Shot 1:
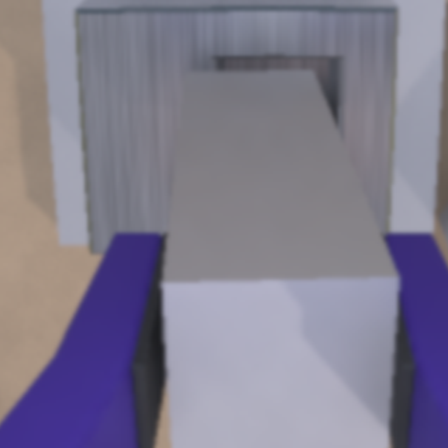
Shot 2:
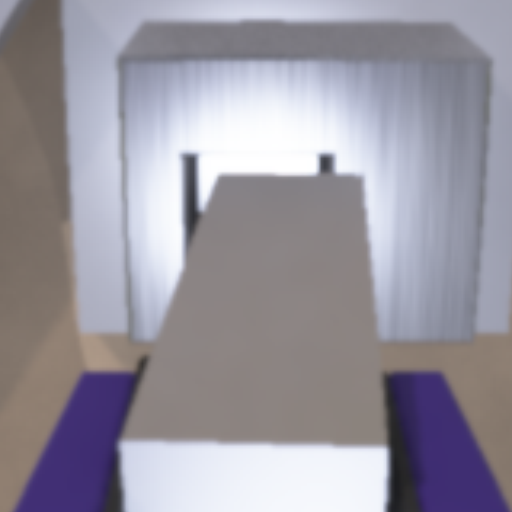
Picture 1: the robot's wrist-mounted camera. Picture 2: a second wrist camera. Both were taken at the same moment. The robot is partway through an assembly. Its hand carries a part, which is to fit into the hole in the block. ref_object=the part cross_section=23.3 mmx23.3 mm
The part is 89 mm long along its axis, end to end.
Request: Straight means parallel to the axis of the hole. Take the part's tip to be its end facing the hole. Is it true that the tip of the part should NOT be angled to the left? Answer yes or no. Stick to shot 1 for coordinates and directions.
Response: yes
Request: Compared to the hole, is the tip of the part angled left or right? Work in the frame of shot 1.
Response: Left.
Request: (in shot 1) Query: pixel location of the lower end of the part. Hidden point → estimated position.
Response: [249, 132]
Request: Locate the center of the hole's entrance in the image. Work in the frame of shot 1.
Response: [277, 120]
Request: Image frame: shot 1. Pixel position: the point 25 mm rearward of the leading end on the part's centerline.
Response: [254, 176]
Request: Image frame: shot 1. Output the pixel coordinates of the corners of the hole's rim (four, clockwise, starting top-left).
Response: [214, 60], [340, 60], [337, 177], [216, 177]
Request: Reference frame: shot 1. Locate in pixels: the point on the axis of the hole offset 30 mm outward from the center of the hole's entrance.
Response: [277, 170]
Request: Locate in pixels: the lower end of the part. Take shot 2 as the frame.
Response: [289, 241]
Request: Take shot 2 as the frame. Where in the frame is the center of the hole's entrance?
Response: [257, 225]
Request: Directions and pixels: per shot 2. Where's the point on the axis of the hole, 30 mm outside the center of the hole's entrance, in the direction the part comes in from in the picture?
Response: [257, 288]
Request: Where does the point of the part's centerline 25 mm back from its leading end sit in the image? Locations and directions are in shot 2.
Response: [283, 298]
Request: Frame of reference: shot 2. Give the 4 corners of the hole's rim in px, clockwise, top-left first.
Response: [186, 157], [329, 157], [326, 291], [189, 291]
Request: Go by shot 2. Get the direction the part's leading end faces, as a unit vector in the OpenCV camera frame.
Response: [0.06, -0.42, 0.91]
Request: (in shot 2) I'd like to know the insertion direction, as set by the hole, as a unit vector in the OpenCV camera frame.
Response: [0.00, -0.42, 0.91]
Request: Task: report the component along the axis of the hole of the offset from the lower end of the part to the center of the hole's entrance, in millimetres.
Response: 8.4
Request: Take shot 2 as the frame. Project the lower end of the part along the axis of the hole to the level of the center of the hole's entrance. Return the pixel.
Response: [288, 225]
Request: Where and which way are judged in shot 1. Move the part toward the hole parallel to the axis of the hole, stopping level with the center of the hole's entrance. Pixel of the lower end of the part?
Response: [250, 119]
